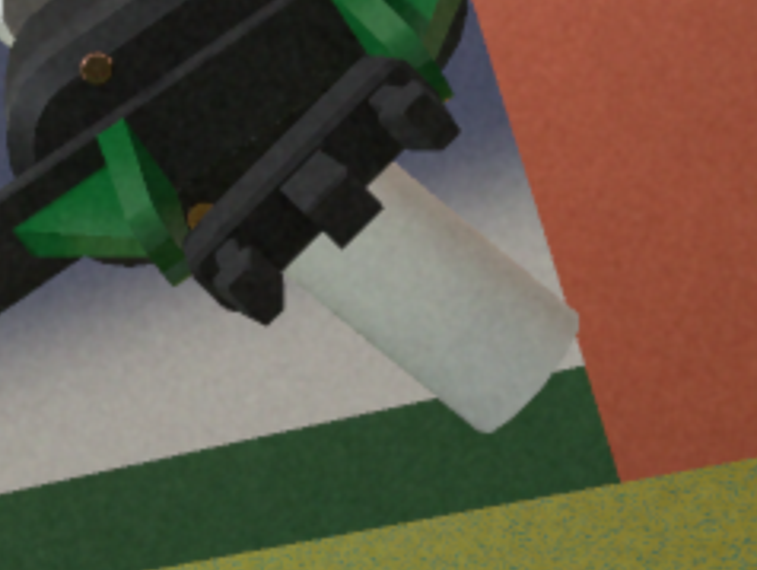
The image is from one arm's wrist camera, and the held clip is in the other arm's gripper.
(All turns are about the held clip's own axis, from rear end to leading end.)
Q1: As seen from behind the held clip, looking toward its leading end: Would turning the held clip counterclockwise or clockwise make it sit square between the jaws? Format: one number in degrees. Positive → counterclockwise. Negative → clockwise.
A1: +10.4
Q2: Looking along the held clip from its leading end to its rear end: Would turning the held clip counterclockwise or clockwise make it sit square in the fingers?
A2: clockwise
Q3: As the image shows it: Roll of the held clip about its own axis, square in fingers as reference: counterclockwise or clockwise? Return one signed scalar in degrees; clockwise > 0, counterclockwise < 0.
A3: -10.4
